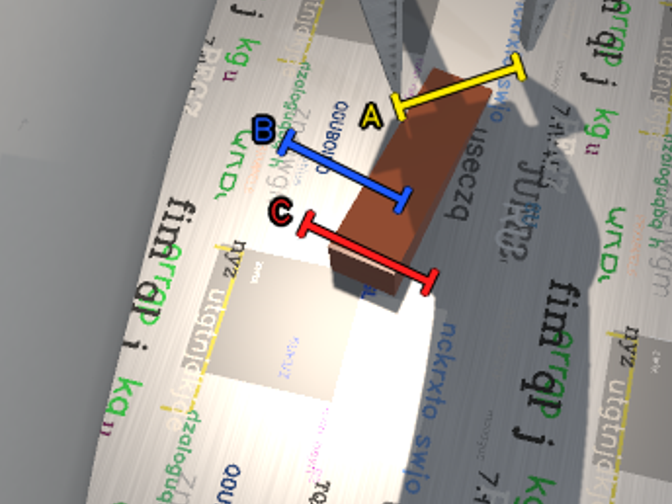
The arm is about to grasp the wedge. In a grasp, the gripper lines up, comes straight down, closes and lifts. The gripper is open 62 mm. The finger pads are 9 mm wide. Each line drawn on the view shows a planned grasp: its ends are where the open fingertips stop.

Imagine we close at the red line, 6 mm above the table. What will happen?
It's held firmly, and lifts cleanly.
